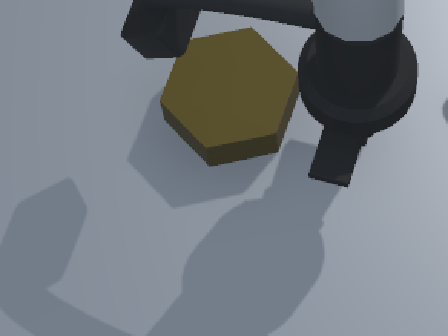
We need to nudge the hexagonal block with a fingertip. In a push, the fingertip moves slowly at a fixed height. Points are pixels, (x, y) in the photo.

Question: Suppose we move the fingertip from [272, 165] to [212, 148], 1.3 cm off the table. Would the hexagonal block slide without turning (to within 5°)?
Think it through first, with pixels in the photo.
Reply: In the photo, it goes mostly left.
The center of mass is at [230, 96].
The push's line passes below the center of mass.
Pushing left, below the center of mass, turns it clockwise.
Answer: No
